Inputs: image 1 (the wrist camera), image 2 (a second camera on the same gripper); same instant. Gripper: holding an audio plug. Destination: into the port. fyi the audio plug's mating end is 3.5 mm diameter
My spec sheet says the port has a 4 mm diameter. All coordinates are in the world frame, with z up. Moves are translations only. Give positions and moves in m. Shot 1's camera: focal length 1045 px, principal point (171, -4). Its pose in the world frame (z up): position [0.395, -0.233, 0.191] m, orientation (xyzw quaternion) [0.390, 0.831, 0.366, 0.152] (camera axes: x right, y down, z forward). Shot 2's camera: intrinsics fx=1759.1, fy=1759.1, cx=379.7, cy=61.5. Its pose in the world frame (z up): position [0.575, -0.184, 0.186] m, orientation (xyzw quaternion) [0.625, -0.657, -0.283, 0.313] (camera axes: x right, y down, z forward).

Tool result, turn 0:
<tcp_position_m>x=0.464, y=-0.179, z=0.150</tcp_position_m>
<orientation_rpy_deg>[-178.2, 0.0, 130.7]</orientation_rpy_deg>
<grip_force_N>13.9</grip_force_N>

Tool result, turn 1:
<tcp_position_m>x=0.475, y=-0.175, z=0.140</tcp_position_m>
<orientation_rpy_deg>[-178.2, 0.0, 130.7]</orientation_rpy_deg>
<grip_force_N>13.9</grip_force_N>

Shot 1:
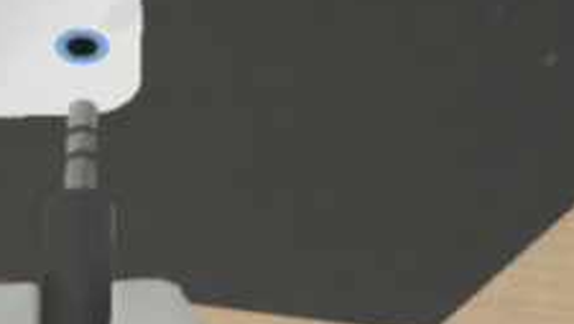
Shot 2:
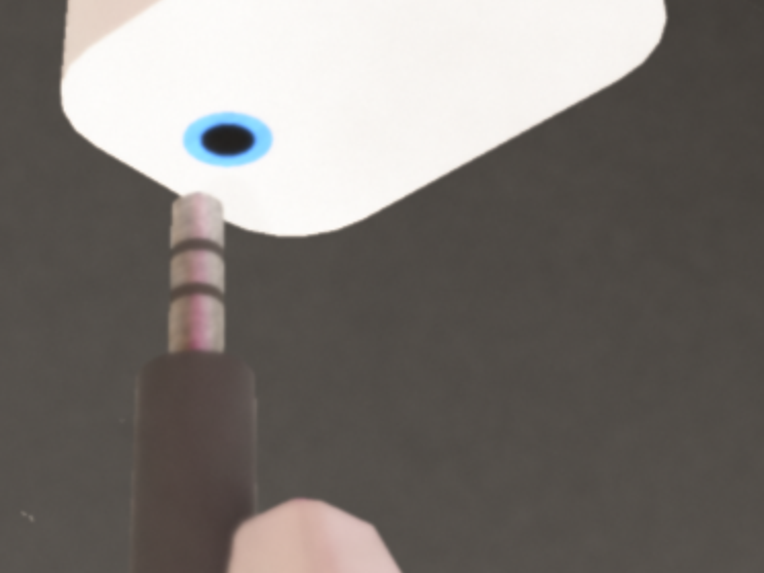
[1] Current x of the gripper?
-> 0.475 m
